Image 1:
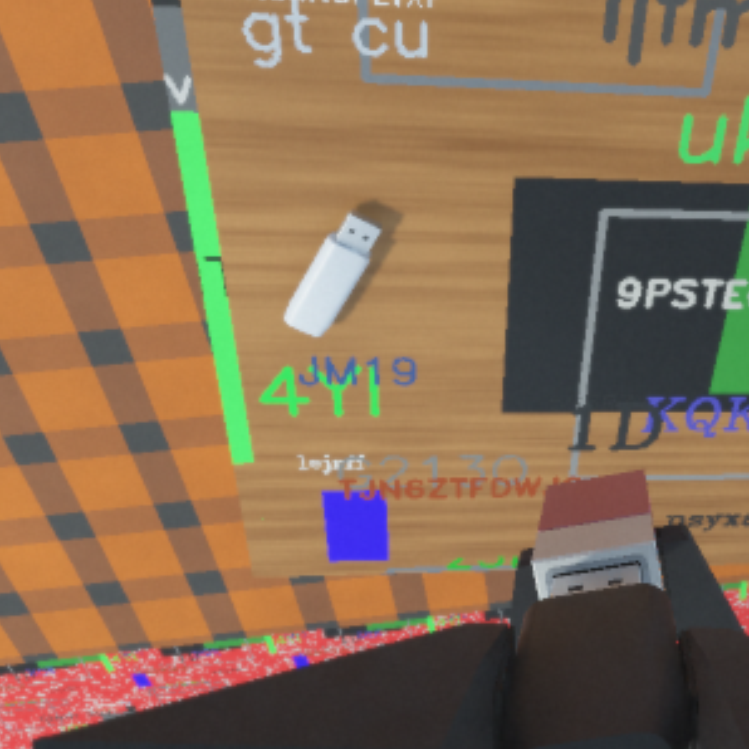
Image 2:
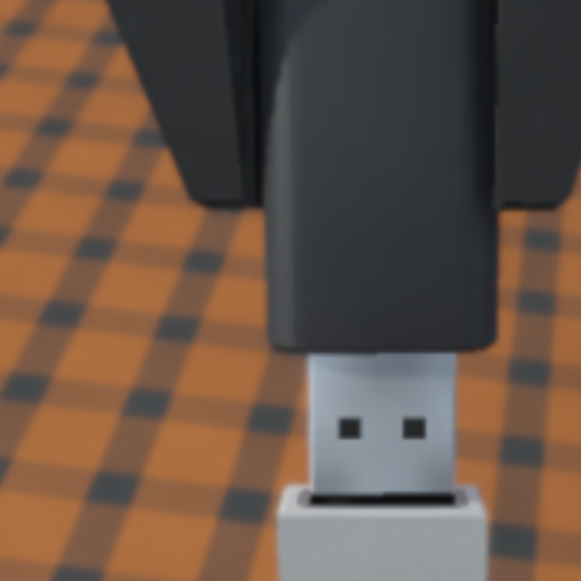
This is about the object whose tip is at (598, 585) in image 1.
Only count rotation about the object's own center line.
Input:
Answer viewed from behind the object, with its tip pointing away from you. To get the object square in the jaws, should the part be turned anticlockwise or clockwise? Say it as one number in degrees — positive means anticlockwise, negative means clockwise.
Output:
-11

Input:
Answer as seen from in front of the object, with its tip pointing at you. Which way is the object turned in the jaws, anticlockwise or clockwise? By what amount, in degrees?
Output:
11 degrees clockwise

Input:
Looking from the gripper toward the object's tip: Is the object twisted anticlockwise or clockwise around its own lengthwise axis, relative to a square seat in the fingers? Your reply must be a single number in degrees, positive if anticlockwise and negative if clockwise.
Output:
11

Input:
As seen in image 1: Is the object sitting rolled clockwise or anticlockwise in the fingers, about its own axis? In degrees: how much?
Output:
11 degrees anticlockwise
